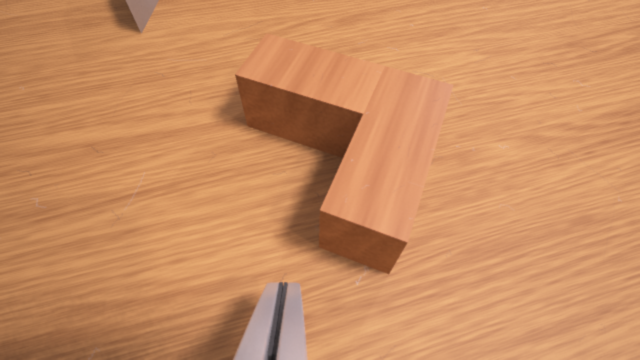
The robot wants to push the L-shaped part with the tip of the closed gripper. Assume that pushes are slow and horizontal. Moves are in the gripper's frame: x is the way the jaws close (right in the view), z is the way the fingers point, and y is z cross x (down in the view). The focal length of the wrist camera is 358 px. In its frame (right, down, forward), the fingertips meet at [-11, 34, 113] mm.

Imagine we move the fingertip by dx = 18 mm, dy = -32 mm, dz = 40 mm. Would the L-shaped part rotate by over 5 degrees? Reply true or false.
false

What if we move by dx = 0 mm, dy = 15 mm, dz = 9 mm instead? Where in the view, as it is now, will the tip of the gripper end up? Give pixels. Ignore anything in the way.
[286, 306]

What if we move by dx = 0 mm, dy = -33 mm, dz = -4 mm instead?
[279, 194]

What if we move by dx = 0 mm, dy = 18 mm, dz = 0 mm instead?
[284, 332]

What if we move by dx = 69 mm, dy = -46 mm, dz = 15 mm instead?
[505, 134]
